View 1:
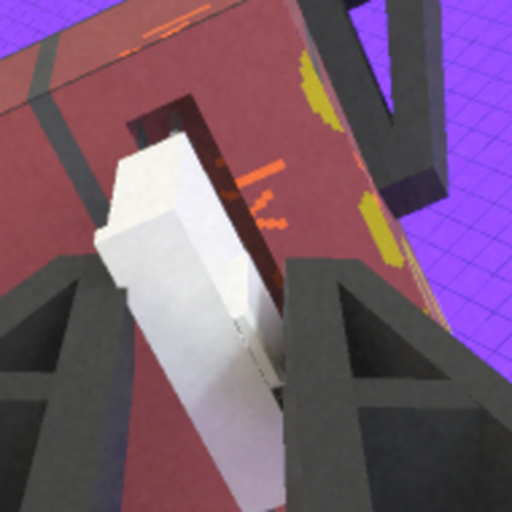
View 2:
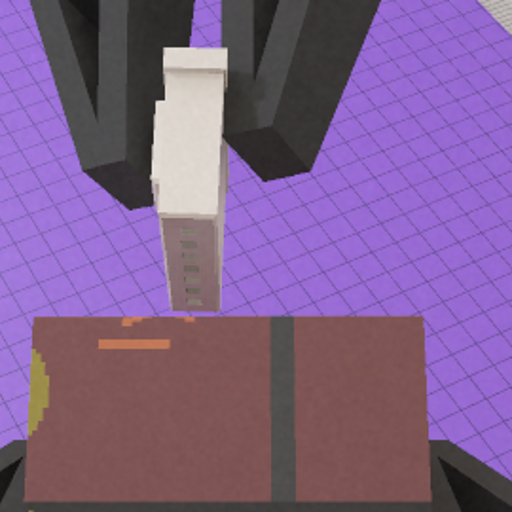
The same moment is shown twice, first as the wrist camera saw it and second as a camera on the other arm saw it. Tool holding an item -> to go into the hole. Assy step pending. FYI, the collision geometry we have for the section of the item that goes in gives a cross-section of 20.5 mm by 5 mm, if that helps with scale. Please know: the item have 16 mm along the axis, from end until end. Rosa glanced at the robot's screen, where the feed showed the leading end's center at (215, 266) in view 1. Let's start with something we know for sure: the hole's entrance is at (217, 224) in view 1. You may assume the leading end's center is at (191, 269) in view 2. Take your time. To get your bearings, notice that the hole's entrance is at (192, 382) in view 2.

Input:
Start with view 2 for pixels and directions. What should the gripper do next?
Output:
Swing the item's rear end 2° left, pivoting on its leading end. Shift the item 1.2 mm away from the camera. Then slide it straight in.
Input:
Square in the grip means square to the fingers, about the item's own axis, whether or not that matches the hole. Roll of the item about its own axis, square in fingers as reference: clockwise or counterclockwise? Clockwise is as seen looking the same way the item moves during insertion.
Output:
Counterclockwise
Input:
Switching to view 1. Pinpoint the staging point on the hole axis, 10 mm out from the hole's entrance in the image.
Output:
(220, 277)
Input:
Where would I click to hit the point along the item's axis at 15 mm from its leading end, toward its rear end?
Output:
(211, 364)
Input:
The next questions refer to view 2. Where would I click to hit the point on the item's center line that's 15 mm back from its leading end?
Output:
(199, 123)
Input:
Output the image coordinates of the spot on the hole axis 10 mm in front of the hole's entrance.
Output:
(193, 280)
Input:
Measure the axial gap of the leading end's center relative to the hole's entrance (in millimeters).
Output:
10.6 mm
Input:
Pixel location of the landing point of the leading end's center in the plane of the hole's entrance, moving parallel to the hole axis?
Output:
(190, 378)
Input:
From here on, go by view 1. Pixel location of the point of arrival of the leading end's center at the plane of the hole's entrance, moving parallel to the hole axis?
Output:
(212, 210)
